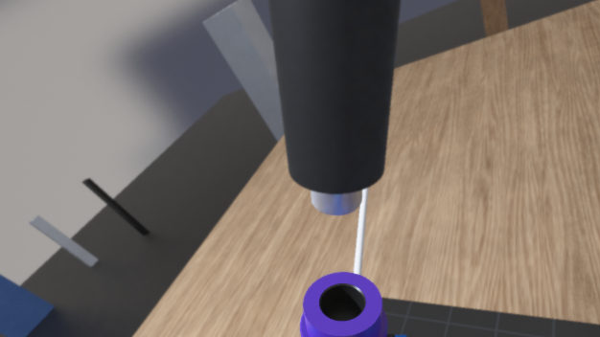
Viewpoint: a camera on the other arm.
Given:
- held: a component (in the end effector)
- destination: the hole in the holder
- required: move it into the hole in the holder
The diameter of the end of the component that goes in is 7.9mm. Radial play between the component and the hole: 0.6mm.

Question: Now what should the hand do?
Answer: It's lined up and straight, so push it straight in.
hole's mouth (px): [342, 301]
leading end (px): [337, 200]
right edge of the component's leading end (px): [362, 199]
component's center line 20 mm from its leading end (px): [335, 62]
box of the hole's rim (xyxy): [320, 284, 364, 319]
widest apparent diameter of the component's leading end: 50 px
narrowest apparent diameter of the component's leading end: 30 px
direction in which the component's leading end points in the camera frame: [0.00, 0.74, 0.67]
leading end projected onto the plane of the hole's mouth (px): [342, 301]
